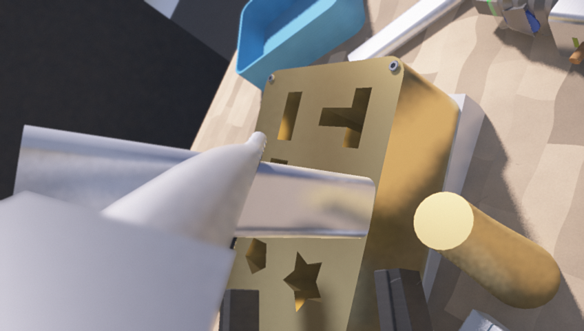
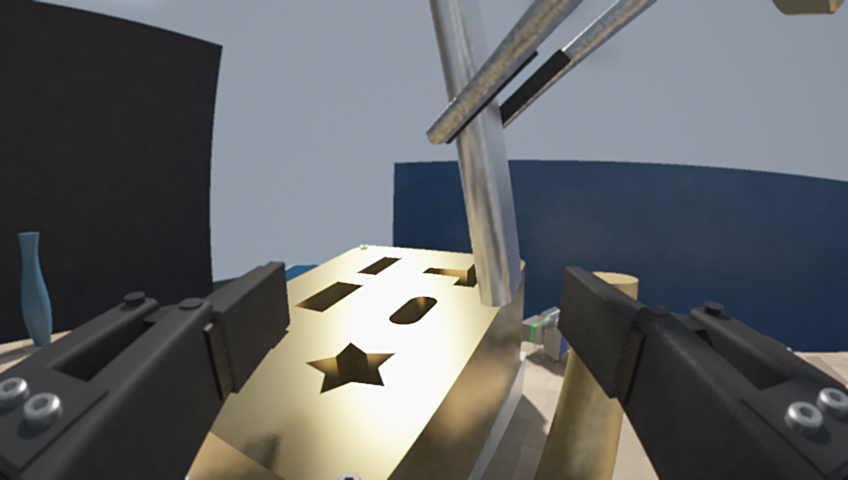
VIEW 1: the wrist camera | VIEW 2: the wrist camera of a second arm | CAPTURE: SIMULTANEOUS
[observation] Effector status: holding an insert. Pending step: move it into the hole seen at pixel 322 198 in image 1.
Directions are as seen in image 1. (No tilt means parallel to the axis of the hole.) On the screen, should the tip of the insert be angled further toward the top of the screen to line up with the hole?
No
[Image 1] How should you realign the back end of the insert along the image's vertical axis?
Tilt it up
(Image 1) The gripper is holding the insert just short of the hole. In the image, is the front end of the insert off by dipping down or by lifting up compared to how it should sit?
up
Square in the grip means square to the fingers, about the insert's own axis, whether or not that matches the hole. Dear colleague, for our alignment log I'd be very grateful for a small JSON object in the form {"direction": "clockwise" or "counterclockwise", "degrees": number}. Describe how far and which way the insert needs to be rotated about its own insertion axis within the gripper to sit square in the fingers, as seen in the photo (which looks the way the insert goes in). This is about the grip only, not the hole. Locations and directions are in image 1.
{"direction": "clockwise", "degrees": 15}
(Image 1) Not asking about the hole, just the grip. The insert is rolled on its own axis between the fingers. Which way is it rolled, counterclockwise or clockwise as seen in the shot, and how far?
Counterclockwise, 15°
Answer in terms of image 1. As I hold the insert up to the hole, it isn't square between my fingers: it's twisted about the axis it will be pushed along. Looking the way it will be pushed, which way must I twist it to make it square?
Clockwise
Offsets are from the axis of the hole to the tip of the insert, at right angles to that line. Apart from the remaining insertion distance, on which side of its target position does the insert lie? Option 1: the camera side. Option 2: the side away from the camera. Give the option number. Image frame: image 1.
1
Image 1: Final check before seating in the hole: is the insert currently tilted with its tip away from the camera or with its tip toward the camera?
It is tilted with its tip 6° toward the camera.
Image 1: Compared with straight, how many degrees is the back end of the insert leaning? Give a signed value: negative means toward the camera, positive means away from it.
+6°
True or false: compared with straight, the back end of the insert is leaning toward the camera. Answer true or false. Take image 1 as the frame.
false
